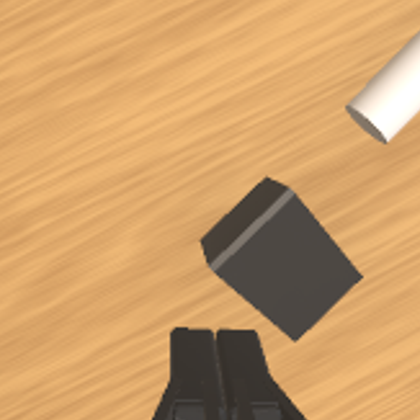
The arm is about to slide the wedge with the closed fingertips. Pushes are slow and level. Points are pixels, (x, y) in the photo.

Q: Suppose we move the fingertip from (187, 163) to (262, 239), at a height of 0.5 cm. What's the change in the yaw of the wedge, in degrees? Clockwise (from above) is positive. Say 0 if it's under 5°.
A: 0
